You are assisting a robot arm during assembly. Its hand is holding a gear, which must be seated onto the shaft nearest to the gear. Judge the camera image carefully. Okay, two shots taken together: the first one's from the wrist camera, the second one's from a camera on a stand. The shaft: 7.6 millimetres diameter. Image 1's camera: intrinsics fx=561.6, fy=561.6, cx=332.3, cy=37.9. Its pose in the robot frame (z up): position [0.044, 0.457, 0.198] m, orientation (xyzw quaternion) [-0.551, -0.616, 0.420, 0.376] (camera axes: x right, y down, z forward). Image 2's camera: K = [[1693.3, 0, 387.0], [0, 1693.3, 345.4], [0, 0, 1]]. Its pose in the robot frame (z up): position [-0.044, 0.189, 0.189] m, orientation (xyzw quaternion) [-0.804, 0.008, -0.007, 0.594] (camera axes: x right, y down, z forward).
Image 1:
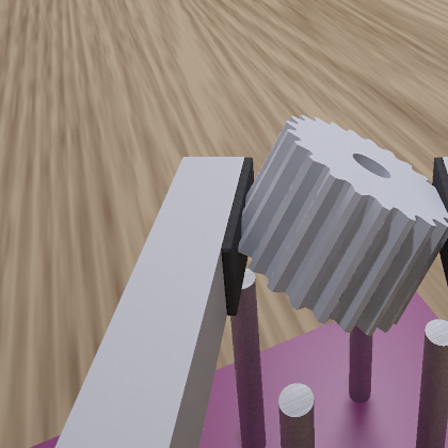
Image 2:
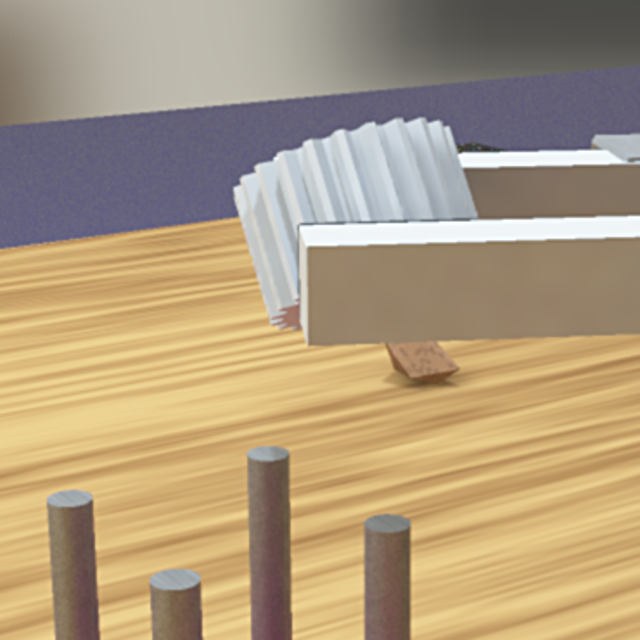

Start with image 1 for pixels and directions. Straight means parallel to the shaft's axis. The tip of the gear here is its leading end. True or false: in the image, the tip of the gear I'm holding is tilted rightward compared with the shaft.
False
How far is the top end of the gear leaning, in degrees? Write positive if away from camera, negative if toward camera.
+12.8°
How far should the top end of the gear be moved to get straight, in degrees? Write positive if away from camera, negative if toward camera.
-12.8°
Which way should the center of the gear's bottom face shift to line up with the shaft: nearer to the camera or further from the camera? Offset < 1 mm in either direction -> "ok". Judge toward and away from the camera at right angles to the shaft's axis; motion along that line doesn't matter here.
ok
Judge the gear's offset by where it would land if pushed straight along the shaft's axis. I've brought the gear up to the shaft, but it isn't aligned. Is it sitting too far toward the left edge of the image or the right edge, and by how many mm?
The right edge, 4.9 mm
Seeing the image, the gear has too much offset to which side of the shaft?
The right
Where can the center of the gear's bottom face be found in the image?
(317, 262)
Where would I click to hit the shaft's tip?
(296, 399)
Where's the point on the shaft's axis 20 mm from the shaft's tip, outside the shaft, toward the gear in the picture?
(293, 330)
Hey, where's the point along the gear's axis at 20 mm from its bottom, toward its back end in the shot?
(367, 172)
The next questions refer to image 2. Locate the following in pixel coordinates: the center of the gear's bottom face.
(381, 292)
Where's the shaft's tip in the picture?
(387, 523)
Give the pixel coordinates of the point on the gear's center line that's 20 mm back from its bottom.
(345, 173)
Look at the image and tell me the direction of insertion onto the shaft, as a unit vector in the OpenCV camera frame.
[0.00, 0.96, 0.29]
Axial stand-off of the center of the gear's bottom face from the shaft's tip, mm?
37.0 mm
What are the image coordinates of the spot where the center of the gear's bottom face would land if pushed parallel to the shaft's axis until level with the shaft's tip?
(380, 511)
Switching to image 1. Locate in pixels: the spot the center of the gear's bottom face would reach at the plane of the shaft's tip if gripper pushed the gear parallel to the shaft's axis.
(319, 397)
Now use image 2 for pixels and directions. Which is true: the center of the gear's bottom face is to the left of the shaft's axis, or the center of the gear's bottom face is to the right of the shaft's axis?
left
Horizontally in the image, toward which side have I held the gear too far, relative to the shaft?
The left.
